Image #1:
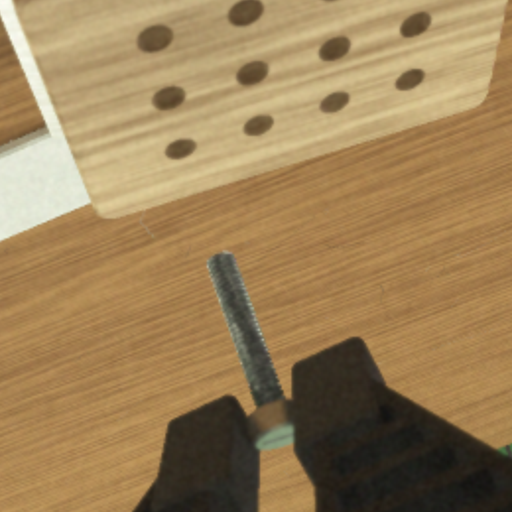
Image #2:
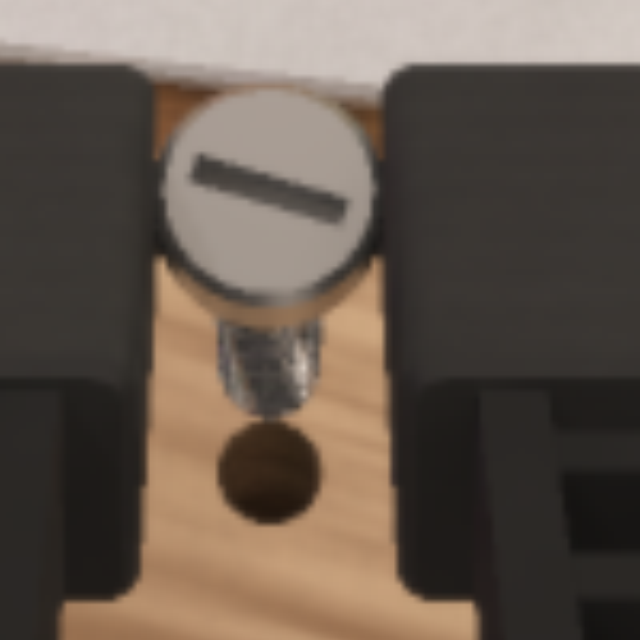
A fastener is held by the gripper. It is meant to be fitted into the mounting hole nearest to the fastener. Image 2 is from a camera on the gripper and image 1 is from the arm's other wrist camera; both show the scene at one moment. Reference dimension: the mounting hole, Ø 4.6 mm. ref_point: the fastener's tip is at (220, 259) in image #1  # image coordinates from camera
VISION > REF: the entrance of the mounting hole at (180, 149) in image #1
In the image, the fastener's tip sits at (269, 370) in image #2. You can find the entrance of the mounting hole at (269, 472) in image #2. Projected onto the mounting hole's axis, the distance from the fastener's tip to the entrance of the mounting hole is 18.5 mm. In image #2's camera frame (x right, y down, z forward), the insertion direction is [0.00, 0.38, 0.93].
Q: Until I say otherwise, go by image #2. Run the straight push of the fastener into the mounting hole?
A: Yes. It's lined up and straight, so guide it straight in.
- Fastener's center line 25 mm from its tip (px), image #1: (280, 429)
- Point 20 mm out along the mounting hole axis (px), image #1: (222, 268)
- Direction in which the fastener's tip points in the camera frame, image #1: [-0.32, -0.84, 0.44]
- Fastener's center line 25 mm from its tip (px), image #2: (268, 198)
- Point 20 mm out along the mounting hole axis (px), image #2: (270, 368)
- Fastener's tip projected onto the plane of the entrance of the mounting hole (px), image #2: (269, 466)
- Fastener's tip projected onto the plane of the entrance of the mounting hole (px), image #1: (181, 149)
